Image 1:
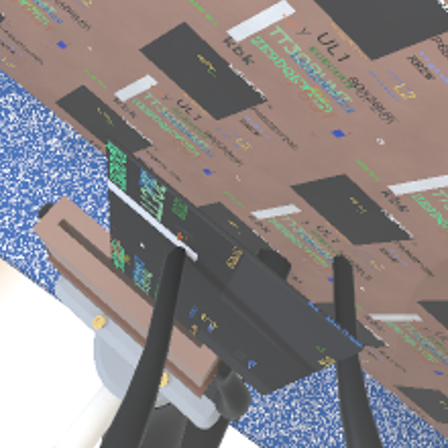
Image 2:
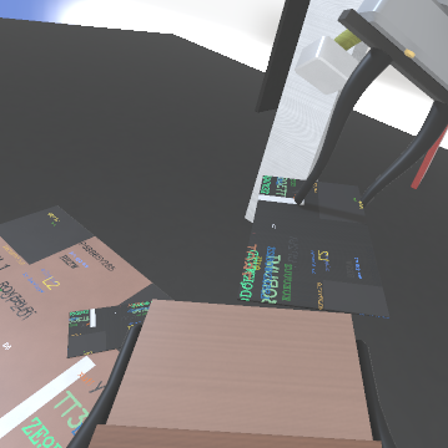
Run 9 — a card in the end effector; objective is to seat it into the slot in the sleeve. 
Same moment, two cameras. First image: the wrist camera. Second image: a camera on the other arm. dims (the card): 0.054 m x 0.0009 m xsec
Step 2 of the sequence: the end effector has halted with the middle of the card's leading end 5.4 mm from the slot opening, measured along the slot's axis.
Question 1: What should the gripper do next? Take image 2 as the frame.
Swing the card's rear end 3° left and 4° closer to the camera, pivoting on its tip. Move the card 21.0 mm left and 2.3 mm closer to the camera. Then guide it straight in.

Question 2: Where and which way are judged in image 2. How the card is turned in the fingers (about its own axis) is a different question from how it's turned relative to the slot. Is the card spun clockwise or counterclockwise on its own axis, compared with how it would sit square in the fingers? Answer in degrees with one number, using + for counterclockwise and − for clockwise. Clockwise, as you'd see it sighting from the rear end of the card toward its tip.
-32
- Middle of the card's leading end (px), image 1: (185, 325)
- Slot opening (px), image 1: (128, 280)
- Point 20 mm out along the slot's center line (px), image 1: (122, 264)
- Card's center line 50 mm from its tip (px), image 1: (204, 284)
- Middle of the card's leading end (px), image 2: (312, 308)
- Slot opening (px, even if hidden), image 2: (251, 317)
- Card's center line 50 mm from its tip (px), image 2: (311, 220)
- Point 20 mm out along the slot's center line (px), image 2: (255, 270)
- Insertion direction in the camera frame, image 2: [-0.01, 0.50, -0.86]
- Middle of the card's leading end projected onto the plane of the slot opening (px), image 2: (313, 322)
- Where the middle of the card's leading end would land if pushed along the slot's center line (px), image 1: (185, 328)
